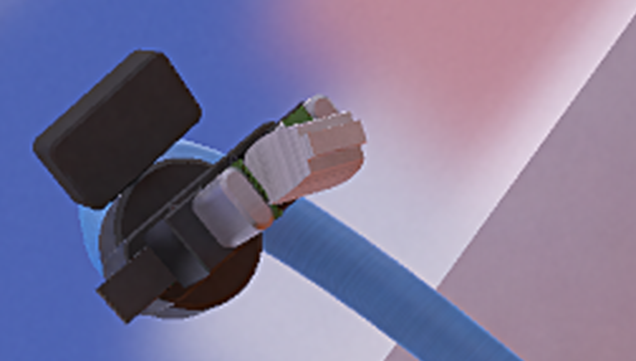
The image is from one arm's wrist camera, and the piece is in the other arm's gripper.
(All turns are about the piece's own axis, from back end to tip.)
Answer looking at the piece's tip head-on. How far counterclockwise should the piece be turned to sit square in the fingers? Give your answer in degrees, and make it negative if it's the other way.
22.7
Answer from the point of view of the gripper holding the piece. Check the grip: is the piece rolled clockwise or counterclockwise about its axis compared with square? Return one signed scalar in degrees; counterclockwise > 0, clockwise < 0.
22.7
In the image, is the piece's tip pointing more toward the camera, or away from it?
toward
